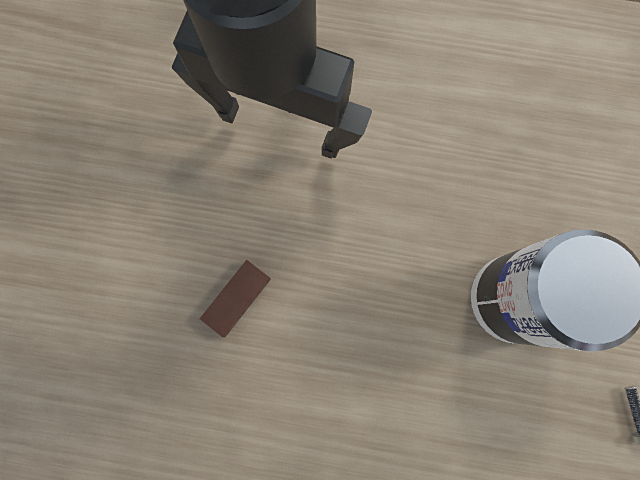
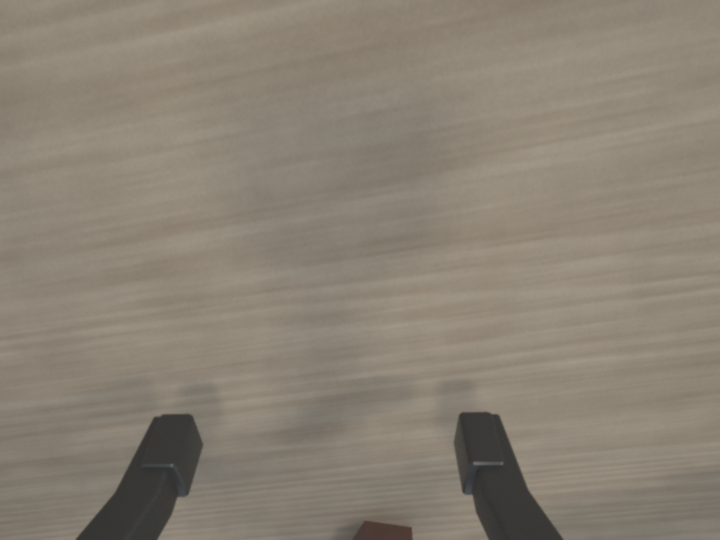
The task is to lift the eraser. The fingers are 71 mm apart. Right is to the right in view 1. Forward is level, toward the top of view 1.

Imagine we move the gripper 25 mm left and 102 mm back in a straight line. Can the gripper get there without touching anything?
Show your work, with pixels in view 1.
Path of the gripper's tip: [280, 130] to [243, 265]
Height above the table: 21 mm to 21 mm
Nothing is in the way.
Answer: Yes.
